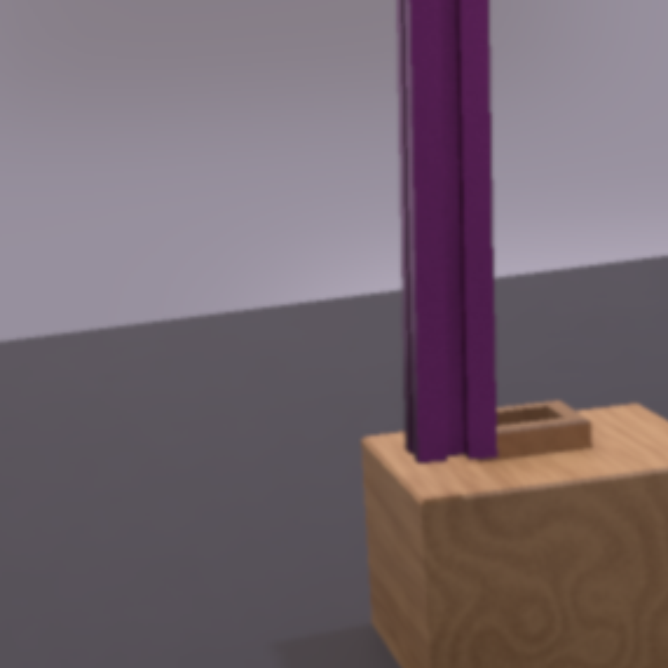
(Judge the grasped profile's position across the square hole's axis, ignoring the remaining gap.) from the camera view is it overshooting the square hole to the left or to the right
to the left

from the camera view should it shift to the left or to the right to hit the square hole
to the right

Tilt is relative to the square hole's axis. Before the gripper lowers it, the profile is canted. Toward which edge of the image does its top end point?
Right

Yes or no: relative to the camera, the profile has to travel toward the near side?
No
